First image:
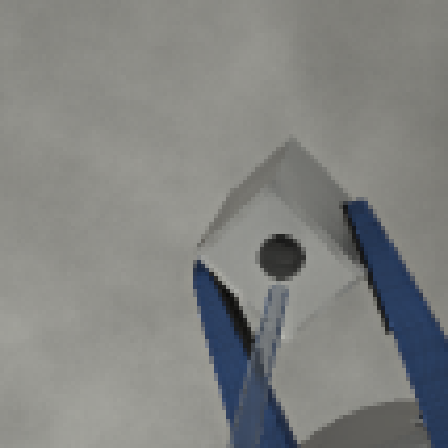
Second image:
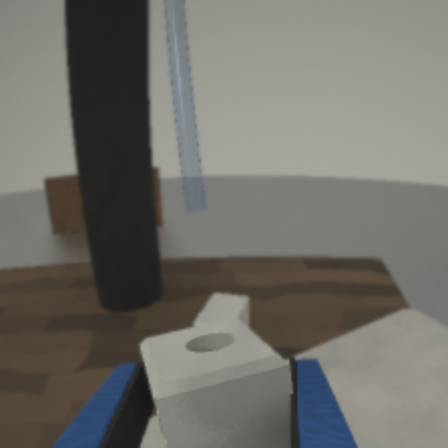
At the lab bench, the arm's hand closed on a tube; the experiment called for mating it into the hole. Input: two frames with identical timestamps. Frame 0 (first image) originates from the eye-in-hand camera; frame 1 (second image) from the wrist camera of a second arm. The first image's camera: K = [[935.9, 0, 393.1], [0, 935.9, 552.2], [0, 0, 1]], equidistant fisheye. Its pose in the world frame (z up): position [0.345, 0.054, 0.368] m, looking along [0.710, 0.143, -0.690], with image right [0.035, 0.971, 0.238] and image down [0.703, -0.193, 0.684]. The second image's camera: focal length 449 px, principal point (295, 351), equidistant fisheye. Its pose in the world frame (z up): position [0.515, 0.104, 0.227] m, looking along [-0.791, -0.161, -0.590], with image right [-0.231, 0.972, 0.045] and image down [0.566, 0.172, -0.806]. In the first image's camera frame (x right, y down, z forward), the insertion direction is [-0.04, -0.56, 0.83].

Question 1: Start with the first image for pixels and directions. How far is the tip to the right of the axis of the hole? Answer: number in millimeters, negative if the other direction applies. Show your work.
Tip at (278, 292), hole at (281, 257)
Gap along the axis ≈ 27.7 mm
Pushed straight in, it lands at (287, 256)
Its miss has a component of 5.4 px to the right
Scale that way ≈ 4.33 px/mm
Offset = 5.4 / 4.33 = 1.2 mm
=> 1.2
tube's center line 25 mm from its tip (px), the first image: (268, 336)
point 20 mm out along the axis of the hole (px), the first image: (274, 283)
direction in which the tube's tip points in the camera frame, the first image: [-0.04, -0.56, 0.83]
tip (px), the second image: (196, 210)
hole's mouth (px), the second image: (210, 342)
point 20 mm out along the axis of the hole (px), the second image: (195, 249)
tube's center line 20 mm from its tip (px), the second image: (184, 111)
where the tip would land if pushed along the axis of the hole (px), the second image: (216, 341)
